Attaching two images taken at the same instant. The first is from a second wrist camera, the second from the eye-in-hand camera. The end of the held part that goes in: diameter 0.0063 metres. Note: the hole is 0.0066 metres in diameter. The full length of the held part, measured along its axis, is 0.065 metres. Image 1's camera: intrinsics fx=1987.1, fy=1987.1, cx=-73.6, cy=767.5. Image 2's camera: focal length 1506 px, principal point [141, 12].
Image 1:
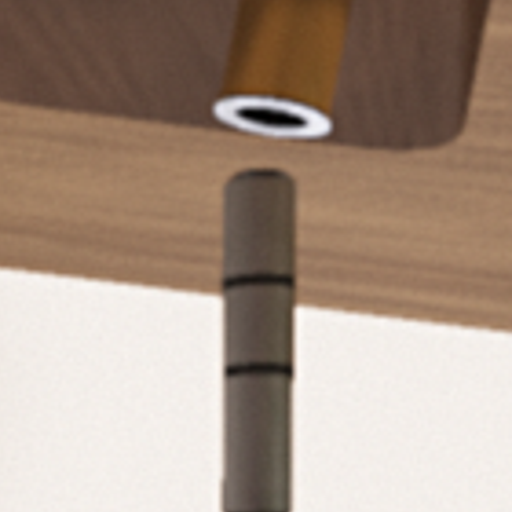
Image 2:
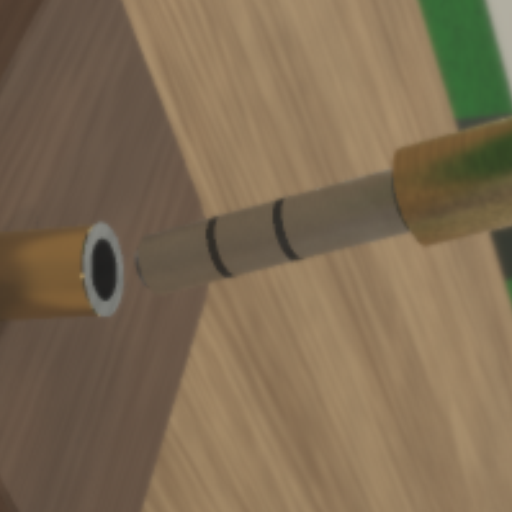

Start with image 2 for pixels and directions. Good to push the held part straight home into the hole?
No. Tilt the held part's rear end 9° down in the image and 6° away from the camera, pivoting on its tip. Then guide it straight in.
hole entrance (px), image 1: [272, 117]
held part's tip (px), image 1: [260, 174]
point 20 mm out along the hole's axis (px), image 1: [225, 348]
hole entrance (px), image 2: [103, 269]
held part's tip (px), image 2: [146, 267]
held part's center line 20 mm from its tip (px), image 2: [319, 221]
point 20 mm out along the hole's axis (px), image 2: [284, 257]
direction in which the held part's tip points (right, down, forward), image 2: [-0.85, 0.30, 0.43]
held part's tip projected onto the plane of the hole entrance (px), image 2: [103, 269]
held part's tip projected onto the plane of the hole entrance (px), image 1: [271, 117]
